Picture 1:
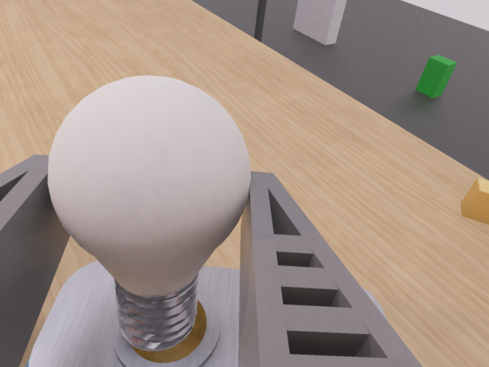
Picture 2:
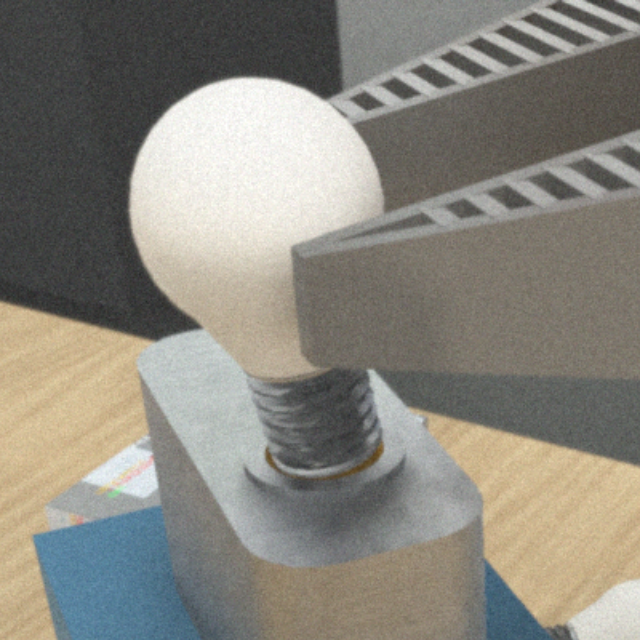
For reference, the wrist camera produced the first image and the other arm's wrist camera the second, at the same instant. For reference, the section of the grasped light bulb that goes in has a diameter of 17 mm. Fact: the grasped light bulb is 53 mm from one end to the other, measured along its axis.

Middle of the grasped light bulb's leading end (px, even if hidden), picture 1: [158, 319]
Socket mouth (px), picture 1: [167, 323]
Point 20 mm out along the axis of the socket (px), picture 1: [164, 269]
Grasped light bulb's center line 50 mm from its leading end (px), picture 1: [154, 99]
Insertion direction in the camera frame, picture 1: [-0.11, 0.76, 0.65]
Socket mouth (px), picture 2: [324, 449]
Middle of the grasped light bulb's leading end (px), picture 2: [328, 446]
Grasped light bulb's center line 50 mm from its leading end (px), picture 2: [229, 112]
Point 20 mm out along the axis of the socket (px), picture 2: [312, 323]
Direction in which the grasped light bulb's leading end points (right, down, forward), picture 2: [0.17, 0.76, 0.63]
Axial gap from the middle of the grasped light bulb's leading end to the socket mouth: 1 mm
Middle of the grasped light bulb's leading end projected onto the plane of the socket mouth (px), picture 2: [329, 455]
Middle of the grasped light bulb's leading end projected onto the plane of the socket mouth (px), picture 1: [158, 322]
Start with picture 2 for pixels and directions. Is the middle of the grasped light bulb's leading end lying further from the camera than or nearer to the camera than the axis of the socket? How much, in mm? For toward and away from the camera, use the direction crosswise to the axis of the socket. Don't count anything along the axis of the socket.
Nearer, 2 mm
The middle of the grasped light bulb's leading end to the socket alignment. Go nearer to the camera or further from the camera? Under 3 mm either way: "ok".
ok
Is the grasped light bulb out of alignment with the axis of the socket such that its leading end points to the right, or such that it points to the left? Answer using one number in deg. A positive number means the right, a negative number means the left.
+9
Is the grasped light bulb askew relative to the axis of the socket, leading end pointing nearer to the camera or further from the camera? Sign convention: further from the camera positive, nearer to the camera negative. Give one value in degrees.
+3
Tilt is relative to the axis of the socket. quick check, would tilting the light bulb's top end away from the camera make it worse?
no
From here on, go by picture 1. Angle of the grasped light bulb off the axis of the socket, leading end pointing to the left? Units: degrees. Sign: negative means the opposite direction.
+3
